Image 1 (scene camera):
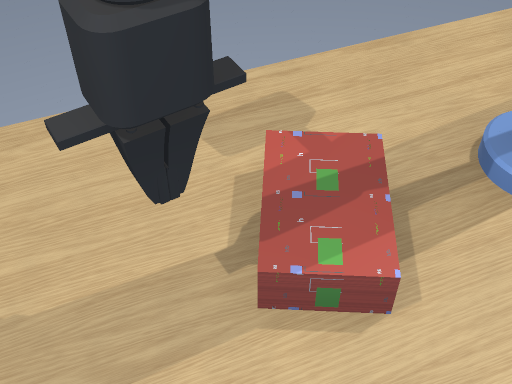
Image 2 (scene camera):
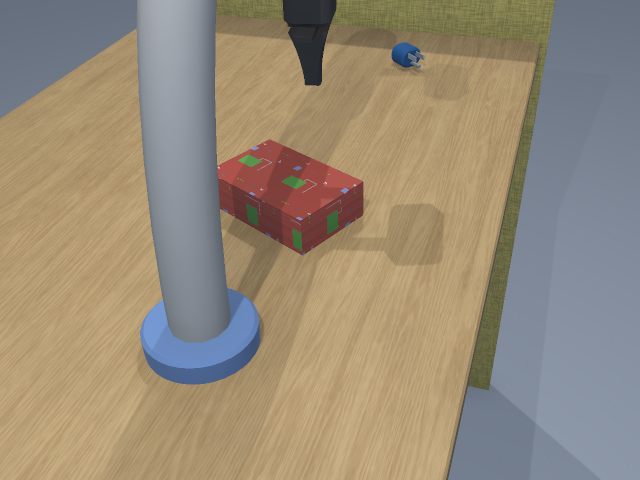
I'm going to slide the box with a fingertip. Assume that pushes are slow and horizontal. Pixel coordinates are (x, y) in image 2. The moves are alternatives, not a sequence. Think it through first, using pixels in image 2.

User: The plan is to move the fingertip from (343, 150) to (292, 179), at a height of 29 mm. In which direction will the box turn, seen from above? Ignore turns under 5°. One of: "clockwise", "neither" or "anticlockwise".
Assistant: Center of mass: (284, 193)
The line of the push goes through the center of mass.
That leaves almost no lever to turn it.
Answer: neither

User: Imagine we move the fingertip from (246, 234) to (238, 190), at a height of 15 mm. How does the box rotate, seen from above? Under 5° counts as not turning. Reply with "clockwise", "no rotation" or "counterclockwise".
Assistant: Center of mass: (284, 193)
Looking along the push, its line passes 44 mm left of the center of mass.
Pushing on the left turns it clockwise.
Answer: clockwise

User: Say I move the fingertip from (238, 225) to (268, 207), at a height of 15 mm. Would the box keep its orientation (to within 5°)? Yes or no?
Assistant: Center of mass: (284, 193)
Looking along the push, its line passes 1 mm right of the center of mass.
That leaves almost no lever to turn it.
Answer: Yes

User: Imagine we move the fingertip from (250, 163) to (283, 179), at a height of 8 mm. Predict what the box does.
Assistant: Center of mass: (284, 193)
Looking along the push, its line passes 29 mm left of the center of mass.
Pushing on the left turns it clockwise.
Answer: It slides, and turns clockwise by about 15° (seen from above).

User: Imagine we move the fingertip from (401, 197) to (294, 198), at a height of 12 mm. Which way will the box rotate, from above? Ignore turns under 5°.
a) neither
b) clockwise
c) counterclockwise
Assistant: Center of mass: (284, 193)
Looking along the push, its line passes 1 mm right of the center of mass.
The fingertip meets that side 48° from head-on, so it slides along it, and the force ends up left of the center of mass.
That turns it clockwise.
Answer: b
